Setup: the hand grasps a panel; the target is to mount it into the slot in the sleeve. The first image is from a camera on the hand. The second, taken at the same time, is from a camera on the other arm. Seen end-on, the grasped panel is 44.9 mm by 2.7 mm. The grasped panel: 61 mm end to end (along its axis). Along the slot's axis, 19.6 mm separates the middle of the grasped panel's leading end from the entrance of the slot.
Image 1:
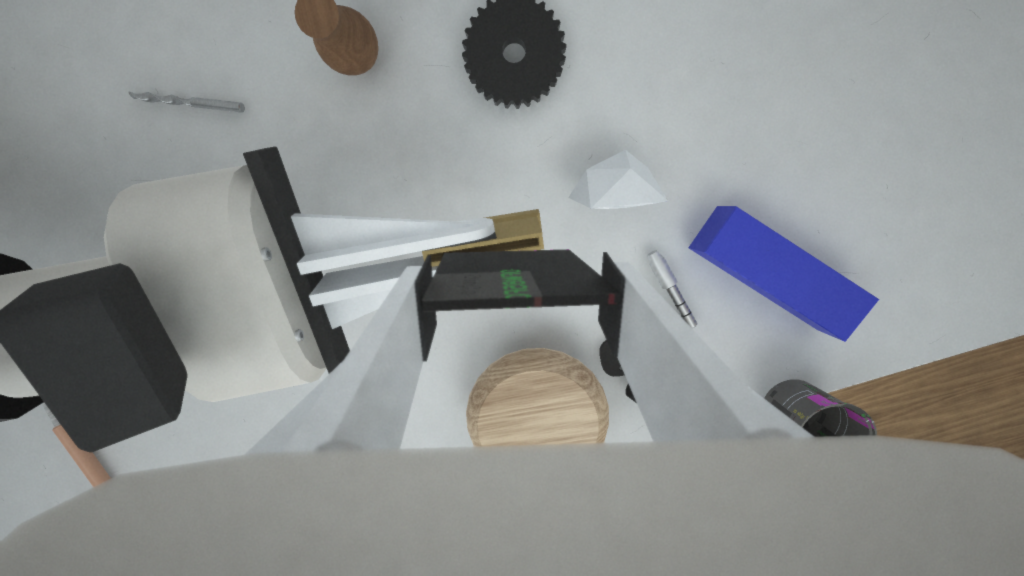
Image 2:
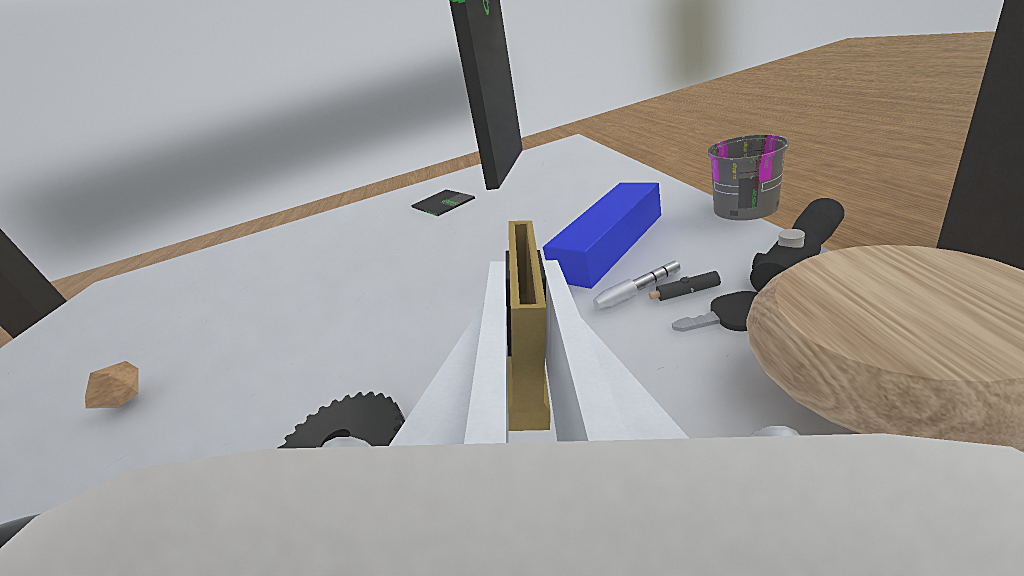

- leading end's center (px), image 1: (507, 254)
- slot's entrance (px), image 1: (483, 250)
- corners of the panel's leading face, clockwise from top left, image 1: (444, 252), (568, 249), (568, 256), (444, 260)
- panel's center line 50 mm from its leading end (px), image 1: (519, 289)
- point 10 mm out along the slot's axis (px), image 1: (482, 258)
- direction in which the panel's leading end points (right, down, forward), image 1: [-0.07, -0.25, 0.97]
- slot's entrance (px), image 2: (523, 255)
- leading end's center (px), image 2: (508, 167)
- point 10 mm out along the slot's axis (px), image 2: (523, 217)
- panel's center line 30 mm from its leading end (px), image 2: (484, 29)
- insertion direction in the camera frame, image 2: [0.02, 0.87, 0.49]
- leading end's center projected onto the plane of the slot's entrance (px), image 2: (509, 240)
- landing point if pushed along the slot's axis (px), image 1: (506, 238)
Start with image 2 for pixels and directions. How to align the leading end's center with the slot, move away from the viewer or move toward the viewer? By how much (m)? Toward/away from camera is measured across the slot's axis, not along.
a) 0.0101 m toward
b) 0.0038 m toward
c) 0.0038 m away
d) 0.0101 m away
a
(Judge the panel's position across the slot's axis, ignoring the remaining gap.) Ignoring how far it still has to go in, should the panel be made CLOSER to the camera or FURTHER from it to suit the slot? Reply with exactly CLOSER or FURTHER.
CLOSER
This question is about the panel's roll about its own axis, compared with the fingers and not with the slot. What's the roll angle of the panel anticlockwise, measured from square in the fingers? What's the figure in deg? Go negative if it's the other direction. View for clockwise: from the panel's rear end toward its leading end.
0
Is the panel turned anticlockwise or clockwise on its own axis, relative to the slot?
clockwise
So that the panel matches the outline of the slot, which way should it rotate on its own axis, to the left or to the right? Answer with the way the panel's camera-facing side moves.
right
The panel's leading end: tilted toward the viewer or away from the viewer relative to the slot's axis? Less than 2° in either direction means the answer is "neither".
toward
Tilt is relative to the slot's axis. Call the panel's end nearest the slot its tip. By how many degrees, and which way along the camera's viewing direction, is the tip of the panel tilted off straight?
4° toward the camera
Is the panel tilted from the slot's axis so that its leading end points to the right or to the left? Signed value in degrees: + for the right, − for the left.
9
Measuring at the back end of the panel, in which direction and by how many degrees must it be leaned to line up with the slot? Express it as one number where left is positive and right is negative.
-9°
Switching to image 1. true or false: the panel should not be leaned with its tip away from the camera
true
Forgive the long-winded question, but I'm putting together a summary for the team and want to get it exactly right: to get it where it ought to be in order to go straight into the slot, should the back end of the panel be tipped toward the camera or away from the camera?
Away
